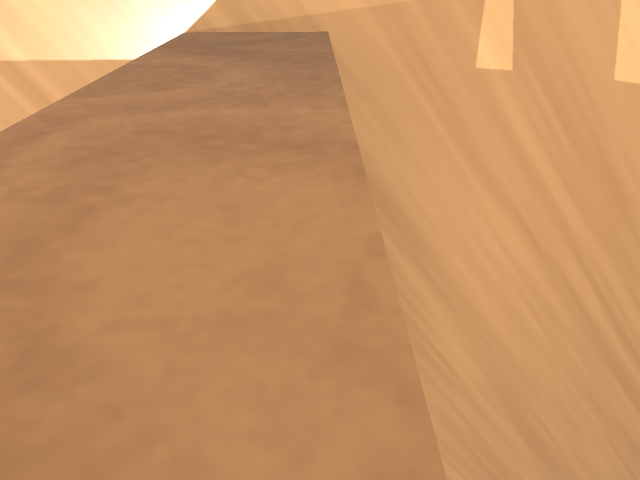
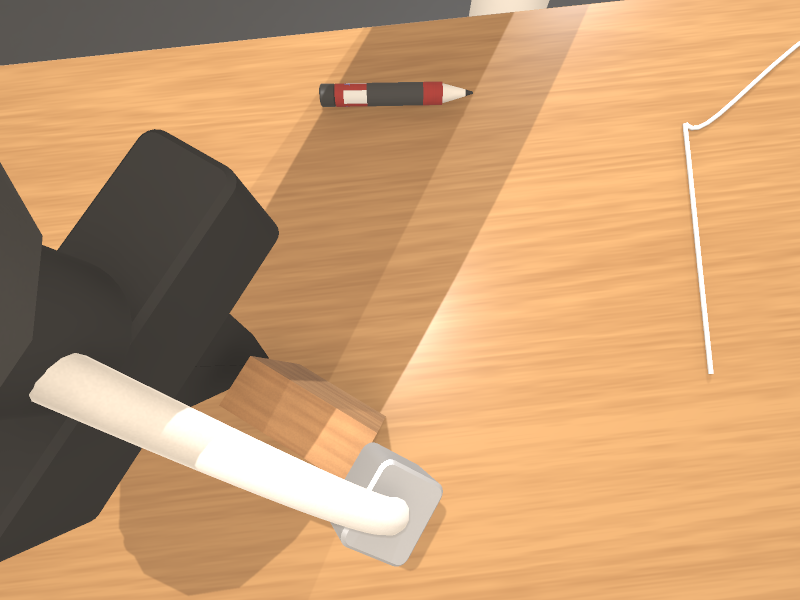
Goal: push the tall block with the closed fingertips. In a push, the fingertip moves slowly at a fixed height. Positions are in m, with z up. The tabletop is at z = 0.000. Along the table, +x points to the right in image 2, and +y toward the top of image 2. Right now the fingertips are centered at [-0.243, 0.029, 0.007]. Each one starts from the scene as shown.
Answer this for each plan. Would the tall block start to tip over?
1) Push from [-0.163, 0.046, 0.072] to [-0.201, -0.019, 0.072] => Yes
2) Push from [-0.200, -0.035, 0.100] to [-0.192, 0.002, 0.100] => Yes
